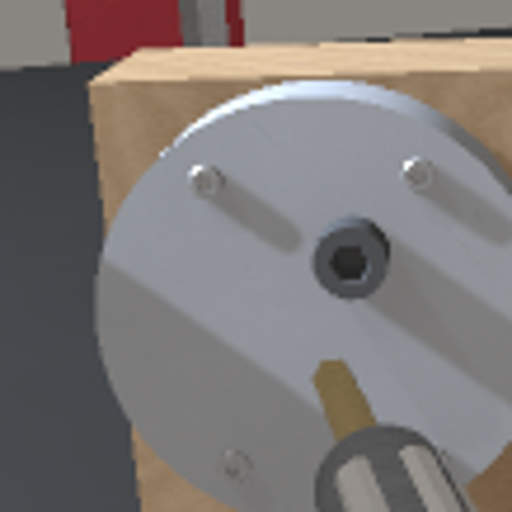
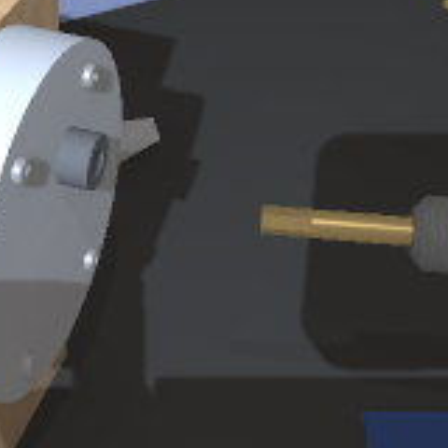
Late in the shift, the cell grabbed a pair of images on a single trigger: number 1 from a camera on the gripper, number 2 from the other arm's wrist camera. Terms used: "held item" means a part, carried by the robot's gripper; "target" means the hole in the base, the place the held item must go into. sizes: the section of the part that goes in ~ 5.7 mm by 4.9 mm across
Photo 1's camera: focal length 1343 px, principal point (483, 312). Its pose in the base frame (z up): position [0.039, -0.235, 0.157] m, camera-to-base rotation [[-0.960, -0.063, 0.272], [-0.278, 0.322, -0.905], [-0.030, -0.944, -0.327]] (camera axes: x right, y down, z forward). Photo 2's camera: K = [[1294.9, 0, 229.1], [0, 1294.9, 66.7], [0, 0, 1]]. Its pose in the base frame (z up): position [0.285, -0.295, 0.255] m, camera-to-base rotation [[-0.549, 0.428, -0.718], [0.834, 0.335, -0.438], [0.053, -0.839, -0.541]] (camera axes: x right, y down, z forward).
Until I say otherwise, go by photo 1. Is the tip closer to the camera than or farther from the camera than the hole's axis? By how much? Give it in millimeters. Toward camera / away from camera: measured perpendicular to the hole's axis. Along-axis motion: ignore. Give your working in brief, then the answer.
Photo 1: tip at (332, 375), hole at (350, 264)
Photo 2: tip at (260, 219), hole at (97, 162)
Let g be the gap along the axis, d the offset away from photo 1's camera, and s the offset to the right in photo 1
s ≈ 1.7 mm
In photo 1 it looks 15.2 mm out along the axis: 0.3 g + 0.95 d - 0.01 s = 15.2
In photo 2 it looks 34.3 mm out along the axis: 0.96 g + 0.11 d + 0.27 s = 34.3
Solving: g = 34.7 mm, d = 5.1 mm
=> farther, 5.1 mm
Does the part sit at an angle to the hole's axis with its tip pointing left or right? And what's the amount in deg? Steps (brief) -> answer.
Tip at (332, 375)
30 mm back along its center line: (374, 473)
If it were straight, that would be at (307, 473)
The difference has a component of 64.9 px right
At about 8.65 px/mm, that's 64.9 / 8.65 = 7.5 mm
Its back end leans asin(7.5 / 30) = 14° that way, so its tip points left
=> left, 14 degrees
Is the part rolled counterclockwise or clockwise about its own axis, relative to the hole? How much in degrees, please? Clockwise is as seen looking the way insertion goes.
Hard to tell from this view: probably between 12 degrees clockwise and 19 degrees counterclockwise. A closer look or another angle would help.
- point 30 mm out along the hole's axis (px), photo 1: (332, 328)
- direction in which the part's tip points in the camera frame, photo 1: [-0.27, -0.33, 0.91]
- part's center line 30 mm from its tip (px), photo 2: (409, 231)
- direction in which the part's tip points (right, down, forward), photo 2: [-1.00, -0.08, -0.02]
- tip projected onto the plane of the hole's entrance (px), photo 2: (98, 181)
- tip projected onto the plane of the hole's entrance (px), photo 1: (352, 294)
